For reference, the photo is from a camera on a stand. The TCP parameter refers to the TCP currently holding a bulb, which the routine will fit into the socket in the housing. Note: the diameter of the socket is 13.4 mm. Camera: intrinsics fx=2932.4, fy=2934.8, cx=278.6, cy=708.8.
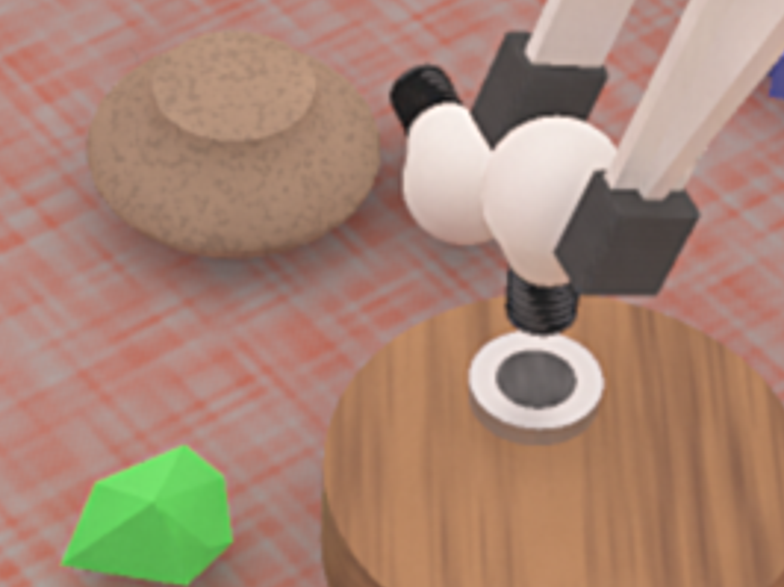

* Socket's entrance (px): (536, 379)
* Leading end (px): (540, 312)
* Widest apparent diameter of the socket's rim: 82 px
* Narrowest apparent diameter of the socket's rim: 60 px
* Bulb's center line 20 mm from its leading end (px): (551, 220)
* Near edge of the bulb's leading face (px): (537, 338)
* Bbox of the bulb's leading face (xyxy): [504, 286, 576, 338]
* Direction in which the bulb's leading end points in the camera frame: [-0.01, 0.60, 0.80]
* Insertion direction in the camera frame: [-0.01, 0.60, 0.80]
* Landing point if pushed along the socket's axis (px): (532, 379)
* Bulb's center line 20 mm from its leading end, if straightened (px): (551, 220)
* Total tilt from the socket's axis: 0 degrees
